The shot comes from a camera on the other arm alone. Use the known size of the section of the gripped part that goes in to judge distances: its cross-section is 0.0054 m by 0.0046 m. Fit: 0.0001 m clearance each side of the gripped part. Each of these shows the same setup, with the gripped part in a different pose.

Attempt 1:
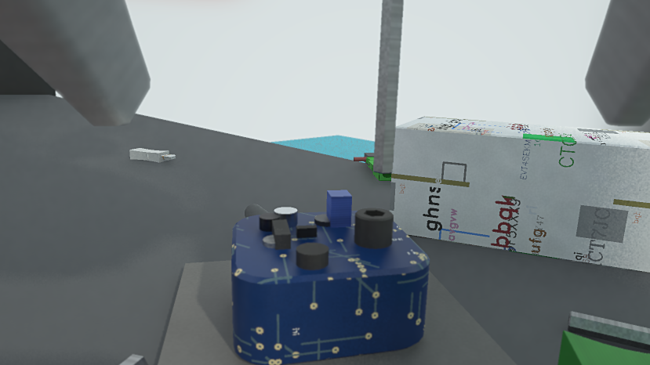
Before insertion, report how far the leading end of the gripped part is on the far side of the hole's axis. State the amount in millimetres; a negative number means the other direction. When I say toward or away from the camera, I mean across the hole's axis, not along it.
0.8

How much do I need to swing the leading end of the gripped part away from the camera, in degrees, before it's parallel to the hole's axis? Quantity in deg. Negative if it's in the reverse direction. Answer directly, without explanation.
-1

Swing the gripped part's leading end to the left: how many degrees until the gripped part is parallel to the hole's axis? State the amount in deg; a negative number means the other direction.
0

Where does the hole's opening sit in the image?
(374, 213)

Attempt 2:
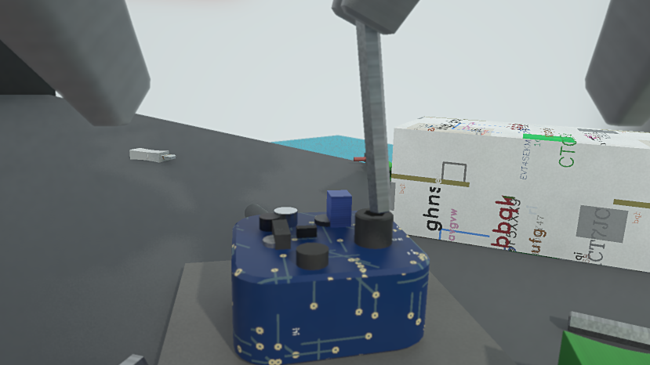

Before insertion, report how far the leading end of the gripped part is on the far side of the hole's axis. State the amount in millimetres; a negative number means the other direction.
-4.6

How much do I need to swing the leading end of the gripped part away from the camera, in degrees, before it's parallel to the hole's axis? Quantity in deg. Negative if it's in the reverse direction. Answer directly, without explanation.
1

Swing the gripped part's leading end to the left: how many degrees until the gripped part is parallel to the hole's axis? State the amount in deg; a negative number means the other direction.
7

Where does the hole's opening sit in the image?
(374, 213)

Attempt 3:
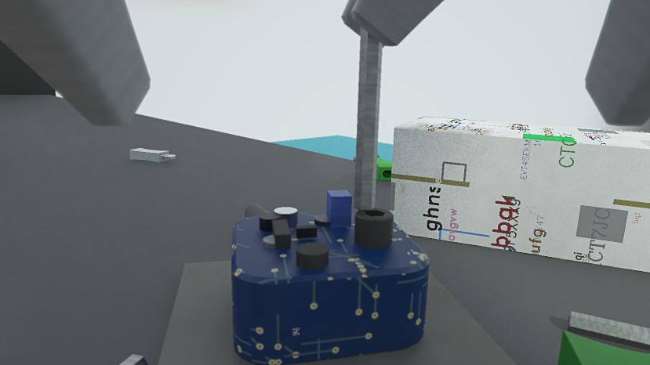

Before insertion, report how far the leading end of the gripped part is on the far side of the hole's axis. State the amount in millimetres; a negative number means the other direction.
3.2

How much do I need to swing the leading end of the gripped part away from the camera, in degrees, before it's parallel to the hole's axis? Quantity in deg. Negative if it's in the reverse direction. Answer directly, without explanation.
0

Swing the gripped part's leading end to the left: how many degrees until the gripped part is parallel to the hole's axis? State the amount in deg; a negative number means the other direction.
0

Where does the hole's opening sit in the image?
(374, 213)

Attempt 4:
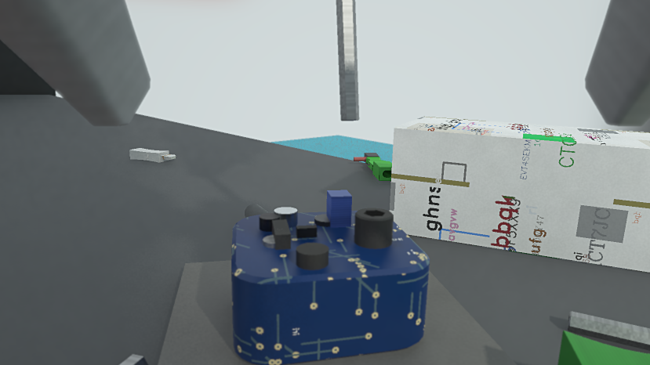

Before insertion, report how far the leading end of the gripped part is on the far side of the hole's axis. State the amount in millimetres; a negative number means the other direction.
21.7

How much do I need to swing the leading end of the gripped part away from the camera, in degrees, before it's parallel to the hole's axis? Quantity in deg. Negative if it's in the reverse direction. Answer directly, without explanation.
6

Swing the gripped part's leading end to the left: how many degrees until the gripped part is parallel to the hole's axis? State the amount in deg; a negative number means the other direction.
4

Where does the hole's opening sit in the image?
(374, 213)

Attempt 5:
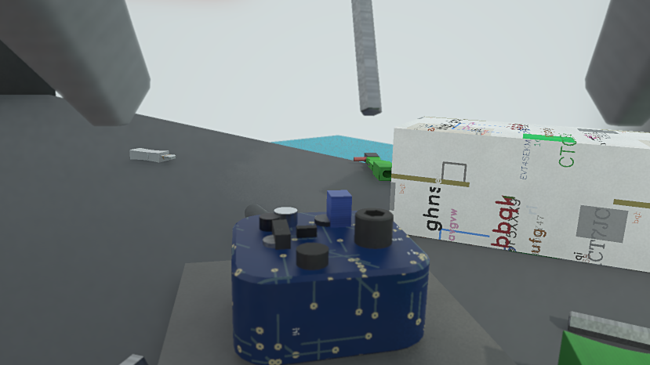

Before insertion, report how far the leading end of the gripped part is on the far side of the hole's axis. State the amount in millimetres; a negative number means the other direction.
-0.5

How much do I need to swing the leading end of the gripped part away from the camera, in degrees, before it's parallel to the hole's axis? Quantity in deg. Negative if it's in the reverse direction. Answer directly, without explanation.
27

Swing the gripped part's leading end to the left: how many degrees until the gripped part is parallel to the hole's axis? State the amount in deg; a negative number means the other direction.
7

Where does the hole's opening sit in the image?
(374, 213)

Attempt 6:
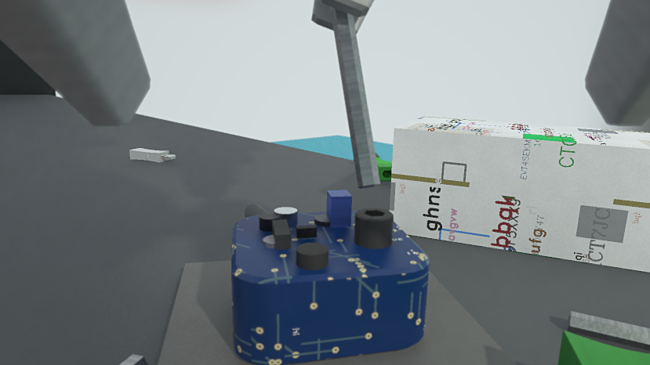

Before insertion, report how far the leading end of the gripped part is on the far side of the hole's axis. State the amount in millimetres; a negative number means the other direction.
-1.6

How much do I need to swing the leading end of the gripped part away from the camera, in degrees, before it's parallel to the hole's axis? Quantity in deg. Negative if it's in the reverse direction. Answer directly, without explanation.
18

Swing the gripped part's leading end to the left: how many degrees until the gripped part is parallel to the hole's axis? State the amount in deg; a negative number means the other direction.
12

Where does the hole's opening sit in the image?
(374, 213)

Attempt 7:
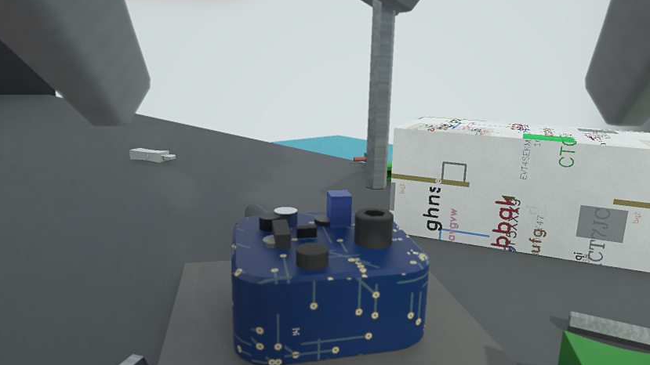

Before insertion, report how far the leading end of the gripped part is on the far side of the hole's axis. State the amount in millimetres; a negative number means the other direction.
0.0

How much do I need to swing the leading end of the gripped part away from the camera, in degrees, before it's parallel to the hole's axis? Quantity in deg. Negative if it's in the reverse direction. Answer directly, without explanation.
0

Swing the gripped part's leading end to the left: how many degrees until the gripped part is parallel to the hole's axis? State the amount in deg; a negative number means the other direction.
0

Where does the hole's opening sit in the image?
(374, 213)
